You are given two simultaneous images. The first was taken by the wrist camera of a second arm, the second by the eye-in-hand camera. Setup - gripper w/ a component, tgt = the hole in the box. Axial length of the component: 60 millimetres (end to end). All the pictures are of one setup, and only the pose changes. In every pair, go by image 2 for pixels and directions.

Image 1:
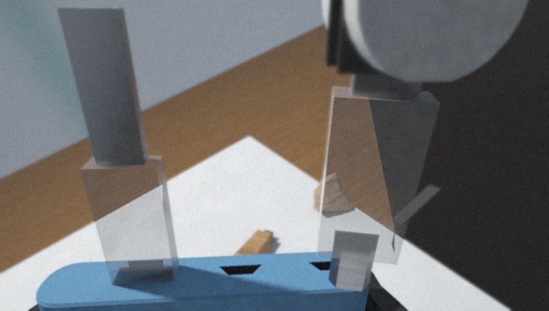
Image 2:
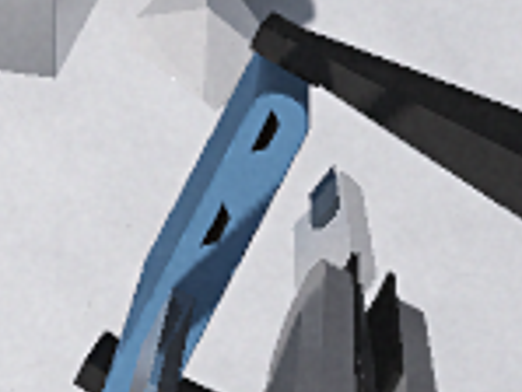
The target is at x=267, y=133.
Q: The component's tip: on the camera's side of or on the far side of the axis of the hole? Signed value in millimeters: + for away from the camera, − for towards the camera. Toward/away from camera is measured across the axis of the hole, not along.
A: 5
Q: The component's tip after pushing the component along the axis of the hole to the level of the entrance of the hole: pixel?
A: x=324, y=163

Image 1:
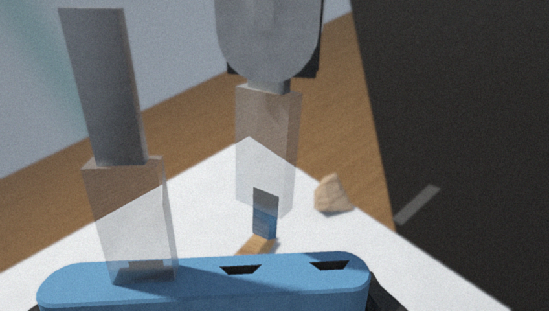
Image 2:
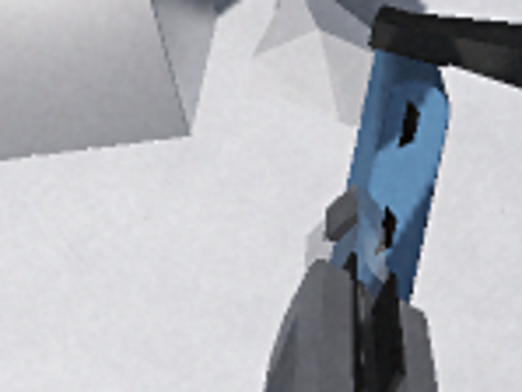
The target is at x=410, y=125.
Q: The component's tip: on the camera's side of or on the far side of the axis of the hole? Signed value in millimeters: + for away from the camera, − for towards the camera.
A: 11
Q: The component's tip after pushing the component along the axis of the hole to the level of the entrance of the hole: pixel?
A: x=343, y=193
